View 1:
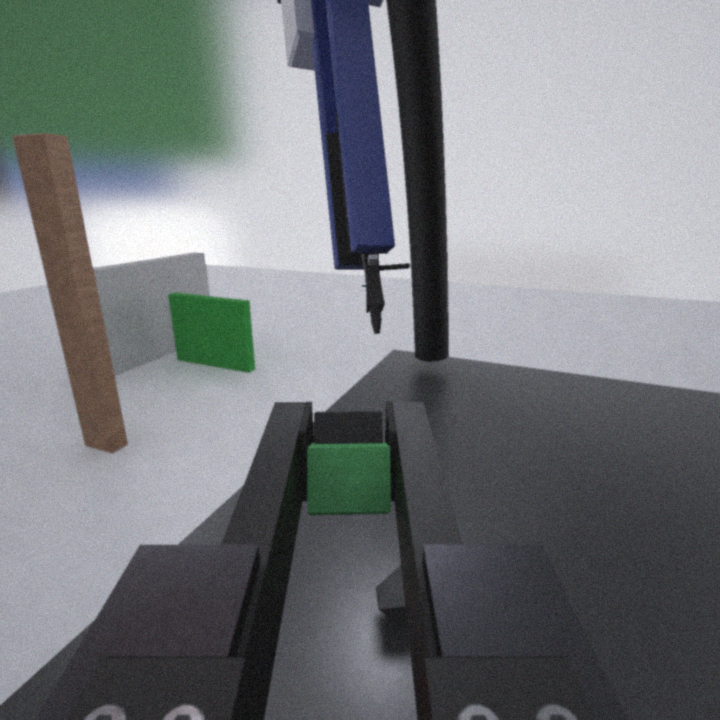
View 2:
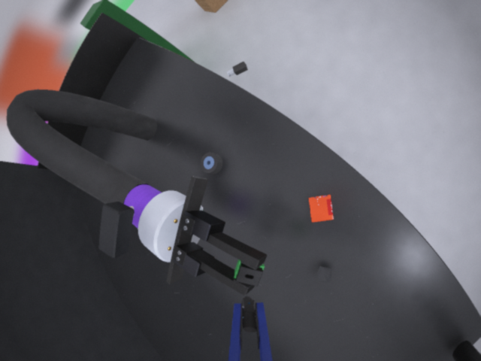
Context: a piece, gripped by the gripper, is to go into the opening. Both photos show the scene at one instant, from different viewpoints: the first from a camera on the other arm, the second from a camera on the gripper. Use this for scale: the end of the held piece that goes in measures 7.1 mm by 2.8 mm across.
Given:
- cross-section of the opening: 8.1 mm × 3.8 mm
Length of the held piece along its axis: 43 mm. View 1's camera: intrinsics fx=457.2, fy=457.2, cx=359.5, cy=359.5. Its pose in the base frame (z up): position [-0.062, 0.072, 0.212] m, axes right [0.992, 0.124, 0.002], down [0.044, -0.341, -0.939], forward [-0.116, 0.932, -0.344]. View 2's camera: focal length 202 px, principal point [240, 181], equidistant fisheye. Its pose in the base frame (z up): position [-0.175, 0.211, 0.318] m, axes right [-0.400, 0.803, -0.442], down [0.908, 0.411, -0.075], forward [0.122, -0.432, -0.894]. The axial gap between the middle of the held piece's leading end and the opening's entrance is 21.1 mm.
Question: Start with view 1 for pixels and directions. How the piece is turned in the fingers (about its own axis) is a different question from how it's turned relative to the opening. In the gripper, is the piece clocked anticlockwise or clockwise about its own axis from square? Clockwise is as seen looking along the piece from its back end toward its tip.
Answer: clockwise

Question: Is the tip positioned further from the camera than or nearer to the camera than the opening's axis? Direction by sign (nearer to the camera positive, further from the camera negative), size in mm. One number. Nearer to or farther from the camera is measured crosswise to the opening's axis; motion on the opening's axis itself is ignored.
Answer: -1

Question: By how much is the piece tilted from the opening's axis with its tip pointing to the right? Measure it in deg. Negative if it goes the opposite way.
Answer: 4.0

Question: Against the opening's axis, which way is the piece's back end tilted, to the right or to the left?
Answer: left

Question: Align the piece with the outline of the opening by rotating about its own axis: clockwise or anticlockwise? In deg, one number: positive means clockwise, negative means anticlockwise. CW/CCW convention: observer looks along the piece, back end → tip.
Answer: 0.1

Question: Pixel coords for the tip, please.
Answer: [377, 332]

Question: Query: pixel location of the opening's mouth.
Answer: [348, 411]

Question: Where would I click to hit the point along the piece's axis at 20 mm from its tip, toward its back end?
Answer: [371, 262]

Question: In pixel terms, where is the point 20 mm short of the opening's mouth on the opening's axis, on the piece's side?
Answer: [347, 336]

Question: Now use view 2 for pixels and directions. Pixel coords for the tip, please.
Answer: [247, 296]

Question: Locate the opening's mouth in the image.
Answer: [249, 276]

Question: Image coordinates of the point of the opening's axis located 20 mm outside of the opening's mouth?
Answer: [249, 288]

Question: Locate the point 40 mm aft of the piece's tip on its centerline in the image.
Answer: [249, 326]

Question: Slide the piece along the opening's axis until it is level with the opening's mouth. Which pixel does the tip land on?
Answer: [247, 284]

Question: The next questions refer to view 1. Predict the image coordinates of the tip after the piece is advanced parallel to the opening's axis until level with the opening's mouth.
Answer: [378, 410]
